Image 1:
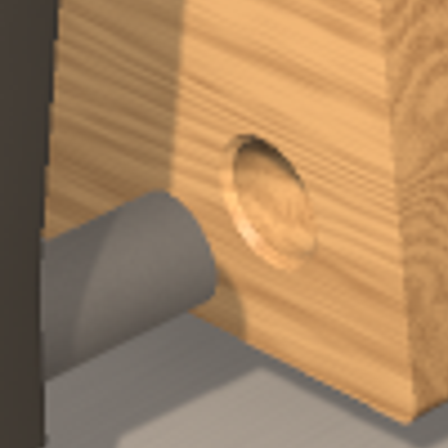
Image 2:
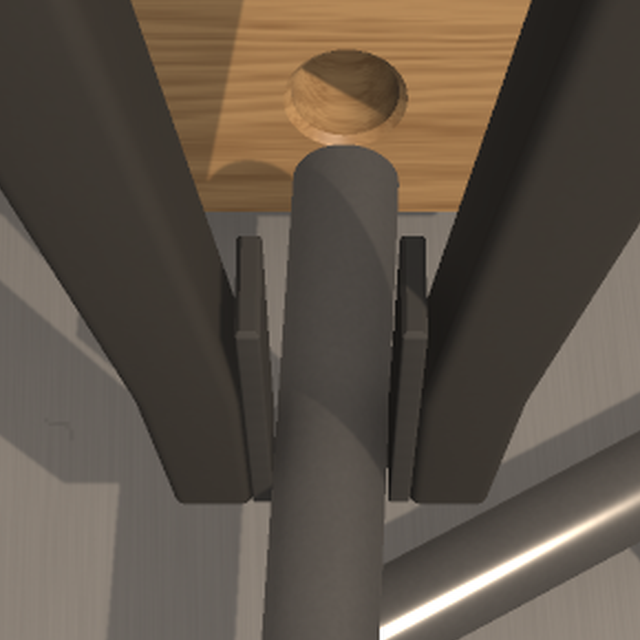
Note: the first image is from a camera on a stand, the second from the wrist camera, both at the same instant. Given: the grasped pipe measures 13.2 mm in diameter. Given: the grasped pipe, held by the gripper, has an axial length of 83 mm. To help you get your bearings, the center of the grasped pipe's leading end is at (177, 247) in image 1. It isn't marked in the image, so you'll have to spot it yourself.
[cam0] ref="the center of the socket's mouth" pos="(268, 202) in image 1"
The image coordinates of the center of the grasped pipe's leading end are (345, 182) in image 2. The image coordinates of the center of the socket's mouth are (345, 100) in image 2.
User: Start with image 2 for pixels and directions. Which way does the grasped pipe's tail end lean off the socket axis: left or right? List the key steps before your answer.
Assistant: Leading end at (345, 182)
50 mm back along its center line: (325, 553)
If it were straight, that would be at (347, 548)
The difference has a component of 22.4 px left
At about 8.83 px/mm, that's 22.4 / 8.83 = 2.5 mm
Its tail end leans asin(2.5 / 50) = 3° that way, so its leading end points right
=> left

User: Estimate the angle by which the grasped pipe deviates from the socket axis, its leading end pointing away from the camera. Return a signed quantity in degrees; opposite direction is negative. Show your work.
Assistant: If it were straight, the grasped pipe would be seen about 49° from end-on
It's seen about 50° from end-on
Its tail end leans 50 - 49 = 1° away from the camera, so its leading end points towards the camera
=> -1
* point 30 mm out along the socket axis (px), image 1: (49, 310)
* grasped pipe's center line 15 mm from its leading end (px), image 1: (63, 302)
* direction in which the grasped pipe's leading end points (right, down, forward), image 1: [0.70, -0.42, 0.58]
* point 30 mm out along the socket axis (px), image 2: (346, 301)
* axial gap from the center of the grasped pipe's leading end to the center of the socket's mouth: 12.6 mm
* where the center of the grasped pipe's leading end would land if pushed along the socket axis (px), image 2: (345, 100)
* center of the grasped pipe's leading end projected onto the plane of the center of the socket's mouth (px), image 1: (268, 202)
